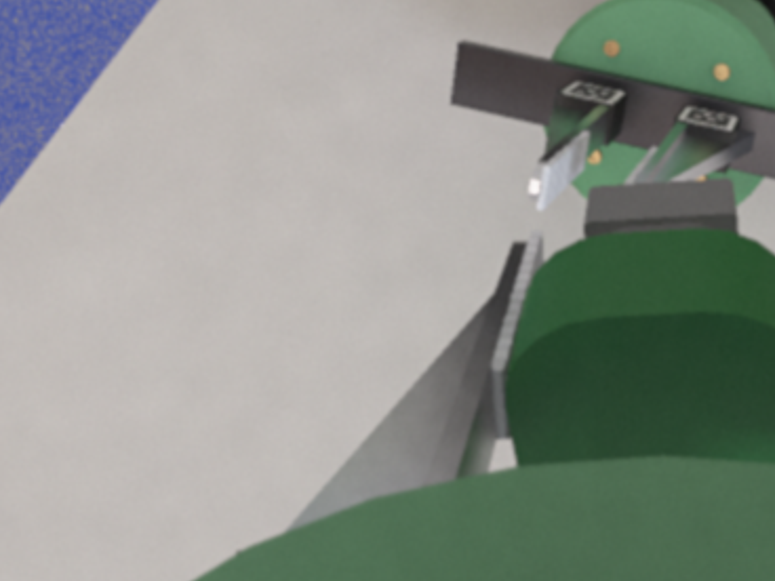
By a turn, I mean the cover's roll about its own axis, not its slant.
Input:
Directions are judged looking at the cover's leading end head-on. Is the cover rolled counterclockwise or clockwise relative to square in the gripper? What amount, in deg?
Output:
clockwise, 4°
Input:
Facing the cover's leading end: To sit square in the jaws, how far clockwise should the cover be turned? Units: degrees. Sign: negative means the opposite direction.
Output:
-4
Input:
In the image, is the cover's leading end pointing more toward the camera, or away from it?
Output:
away
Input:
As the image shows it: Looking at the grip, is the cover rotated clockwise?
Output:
no
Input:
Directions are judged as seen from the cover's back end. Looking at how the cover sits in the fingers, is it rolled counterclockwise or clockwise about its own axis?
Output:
counterclockwise
